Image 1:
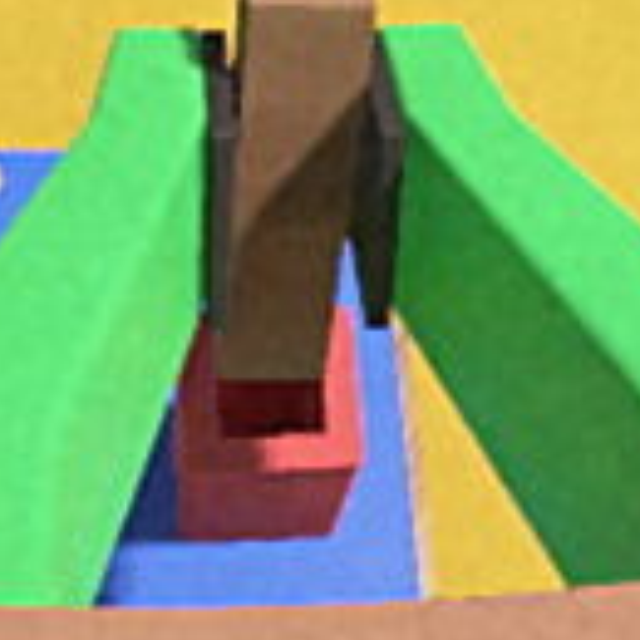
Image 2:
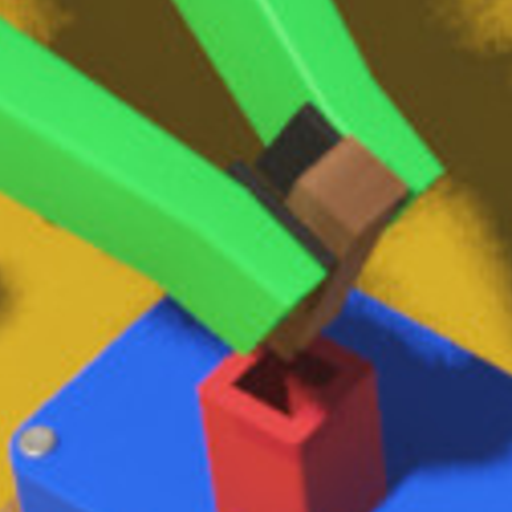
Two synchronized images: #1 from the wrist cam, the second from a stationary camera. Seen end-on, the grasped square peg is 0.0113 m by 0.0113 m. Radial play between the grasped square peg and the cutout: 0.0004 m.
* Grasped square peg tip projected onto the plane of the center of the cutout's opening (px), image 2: [292, 372]
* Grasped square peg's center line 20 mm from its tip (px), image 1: [283, 196]
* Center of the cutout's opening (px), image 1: [270, 387]
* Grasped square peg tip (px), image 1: [266, 341]
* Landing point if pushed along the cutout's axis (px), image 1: [258, 386]
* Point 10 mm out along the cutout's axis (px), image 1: [277, 355]
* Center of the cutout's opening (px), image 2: [286, 377]
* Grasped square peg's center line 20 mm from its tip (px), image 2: [313, 258]
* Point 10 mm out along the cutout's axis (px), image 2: [280, 334]
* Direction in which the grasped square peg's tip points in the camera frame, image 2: [-0.38, 0.42, 0.82]
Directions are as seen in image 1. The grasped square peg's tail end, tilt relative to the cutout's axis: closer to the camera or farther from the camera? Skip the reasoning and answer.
Farther
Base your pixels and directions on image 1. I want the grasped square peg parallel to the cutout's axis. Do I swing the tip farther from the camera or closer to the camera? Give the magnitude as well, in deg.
24° farther
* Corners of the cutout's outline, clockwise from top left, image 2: [229, 385], [281, 336], [342, 370], [291, 419]
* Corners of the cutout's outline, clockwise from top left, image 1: [213, 340], [320, 336], [328, 434], [219, 439]
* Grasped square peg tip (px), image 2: [285, 313]
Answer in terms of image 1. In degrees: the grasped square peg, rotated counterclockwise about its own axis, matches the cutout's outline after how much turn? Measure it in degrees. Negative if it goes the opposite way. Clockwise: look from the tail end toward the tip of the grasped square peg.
2
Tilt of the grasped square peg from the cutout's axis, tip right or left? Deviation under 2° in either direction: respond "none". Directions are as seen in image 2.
Left
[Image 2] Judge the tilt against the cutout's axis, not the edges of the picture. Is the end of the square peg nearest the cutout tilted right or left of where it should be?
left
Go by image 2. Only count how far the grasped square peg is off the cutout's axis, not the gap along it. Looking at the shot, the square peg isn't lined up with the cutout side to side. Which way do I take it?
Left
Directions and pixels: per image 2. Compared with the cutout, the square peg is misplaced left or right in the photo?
Right
